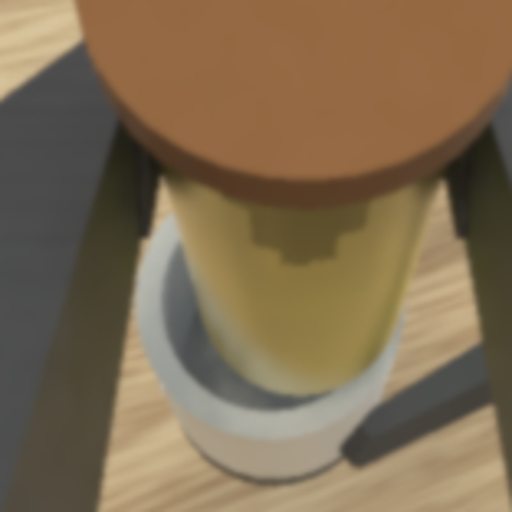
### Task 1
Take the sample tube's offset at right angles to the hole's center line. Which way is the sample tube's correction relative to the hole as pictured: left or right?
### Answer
Left
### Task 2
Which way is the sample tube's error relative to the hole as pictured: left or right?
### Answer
Right
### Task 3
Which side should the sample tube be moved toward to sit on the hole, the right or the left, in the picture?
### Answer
left
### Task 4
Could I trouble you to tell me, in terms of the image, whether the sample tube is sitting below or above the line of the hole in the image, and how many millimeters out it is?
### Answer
Below, 1.2 mm
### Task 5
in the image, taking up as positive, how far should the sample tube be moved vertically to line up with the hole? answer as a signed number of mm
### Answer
+1.2 mm
